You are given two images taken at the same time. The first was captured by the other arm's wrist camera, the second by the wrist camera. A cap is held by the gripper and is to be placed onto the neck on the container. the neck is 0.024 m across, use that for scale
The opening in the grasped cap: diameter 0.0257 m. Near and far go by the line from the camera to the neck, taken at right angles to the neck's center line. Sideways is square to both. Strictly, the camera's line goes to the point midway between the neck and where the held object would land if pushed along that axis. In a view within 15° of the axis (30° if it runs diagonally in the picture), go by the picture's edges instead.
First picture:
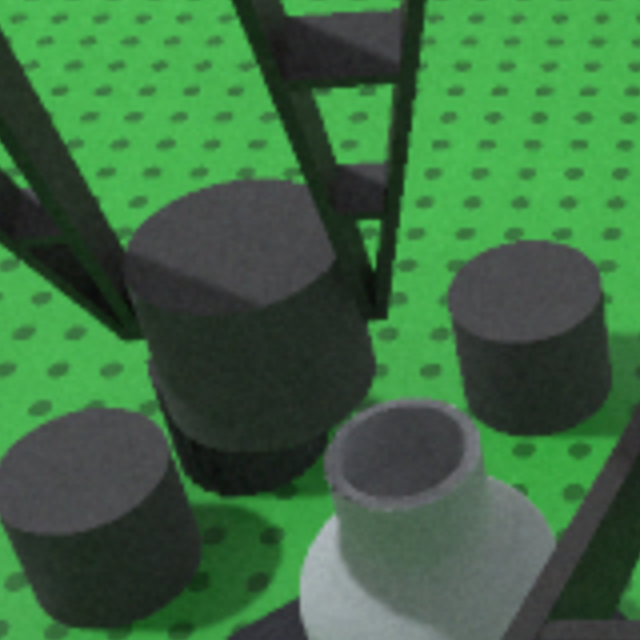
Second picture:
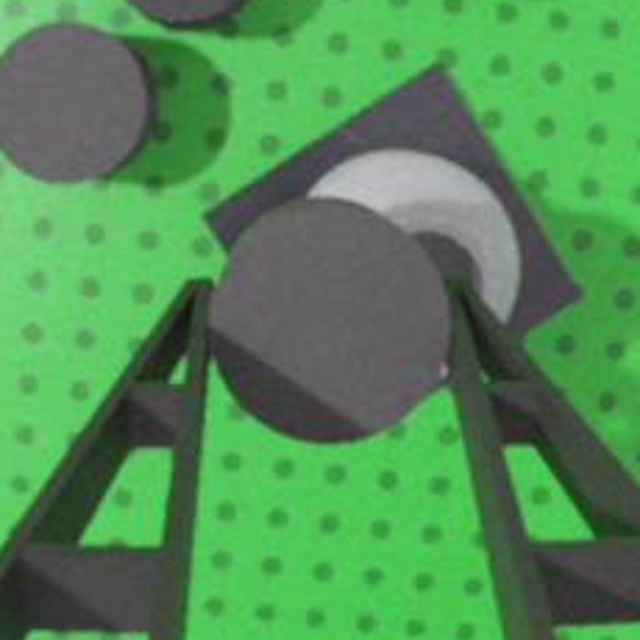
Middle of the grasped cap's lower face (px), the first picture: [273, 380]
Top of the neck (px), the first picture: [402, 450]
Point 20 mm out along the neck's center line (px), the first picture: [381, 357]
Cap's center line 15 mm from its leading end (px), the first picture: [252, 304]
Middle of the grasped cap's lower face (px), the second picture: [323, 299]
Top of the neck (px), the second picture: [423, 292]
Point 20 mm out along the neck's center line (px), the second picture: [439, 312]
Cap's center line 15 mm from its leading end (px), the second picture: [326, 314]
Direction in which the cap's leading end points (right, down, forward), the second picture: [-0.01, -0.13, 0.99]
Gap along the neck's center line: 16 mm
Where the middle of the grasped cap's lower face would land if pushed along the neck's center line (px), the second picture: [319, 285]
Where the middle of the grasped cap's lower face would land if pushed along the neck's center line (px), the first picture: [294, 454]

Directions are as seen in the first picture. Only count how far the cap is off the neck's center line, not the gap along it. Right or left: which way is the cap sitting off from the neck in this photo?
left

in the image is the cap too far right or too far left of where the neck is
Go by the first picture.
too far left

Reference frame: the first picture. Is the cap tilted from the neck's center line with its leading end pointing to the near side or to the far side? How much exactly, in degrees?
Near side, 1 deg
